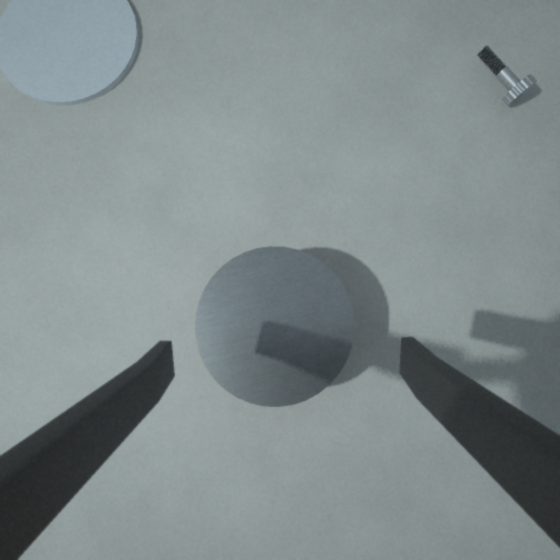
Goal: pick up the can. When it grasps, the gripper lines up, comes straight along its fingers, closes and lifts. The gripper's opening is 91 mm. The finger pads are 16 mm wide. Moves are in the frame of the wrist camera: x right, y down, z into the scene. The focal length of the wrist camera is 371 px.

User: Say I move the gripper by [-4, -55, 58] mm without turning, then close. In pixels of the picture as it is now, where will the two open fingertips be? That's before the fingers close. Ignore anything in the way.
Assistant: [195, 238] and [358, 235]

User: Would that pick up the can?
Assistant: No.

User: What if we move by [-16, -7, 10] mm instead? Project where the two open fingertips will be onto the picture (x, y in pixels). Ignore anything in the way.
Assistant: [142, 337] and [355, 334]

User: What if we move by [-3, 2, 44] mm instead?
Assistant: [191, 344] and [366, 342]
